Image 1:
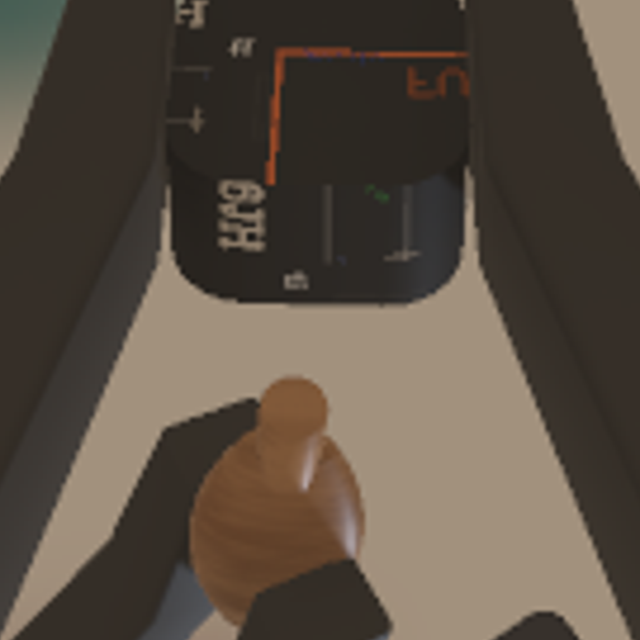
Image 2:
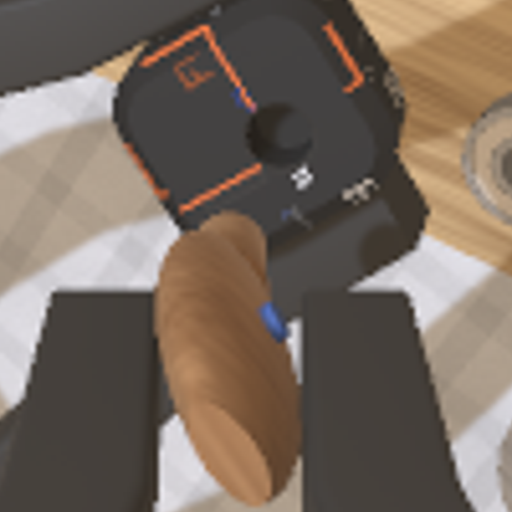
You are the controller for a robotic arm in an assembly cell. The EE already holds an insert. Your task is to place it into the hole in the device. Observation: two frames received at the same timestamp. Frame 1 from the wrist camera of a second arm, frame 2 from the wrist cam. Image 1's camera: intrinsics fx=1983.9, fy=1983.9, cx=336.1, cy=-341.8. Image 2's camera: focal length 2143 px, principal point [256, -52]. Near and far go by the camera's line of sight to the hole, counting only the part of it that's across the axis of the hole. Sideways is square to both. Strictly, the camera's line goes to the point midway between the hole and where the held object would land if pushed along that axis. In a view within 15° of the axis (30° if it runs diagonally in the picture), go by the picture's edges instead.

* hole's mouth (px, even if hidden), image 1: [300, 180]
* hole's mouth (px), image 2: [279, 137]
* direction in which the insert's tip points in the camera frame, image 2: [-0.01, -0.23, 0.97]
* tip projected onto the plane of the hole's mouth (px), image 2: [269, 148]
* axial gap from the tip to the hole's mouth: 29 mm
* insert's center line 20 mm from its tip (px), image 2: [229, 334]
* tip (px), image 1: [294, 406]
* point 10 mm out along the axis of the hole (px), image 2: [267, 167]
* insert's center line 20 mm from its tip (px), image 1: [279, 512]
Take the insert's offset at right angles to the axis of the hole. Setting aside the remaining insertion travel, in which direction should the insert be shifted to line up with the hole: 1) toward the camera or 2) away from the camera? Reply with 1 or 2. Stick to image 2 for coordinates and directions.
1
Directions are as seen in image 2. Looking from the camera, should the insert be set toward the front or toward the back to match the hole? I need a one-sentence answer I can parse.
It should be set toward the front.
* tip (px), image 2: [229, 245]
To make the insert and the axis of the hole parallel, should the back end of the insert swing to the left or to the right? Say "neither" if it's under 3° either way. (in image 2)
left
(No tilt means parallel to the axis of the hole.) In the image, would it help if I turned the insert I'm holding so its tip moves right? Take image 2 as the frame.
Yes
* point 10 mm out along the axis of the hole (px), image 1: [300, 258]
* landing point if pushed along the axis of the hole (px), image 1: [293, 193]
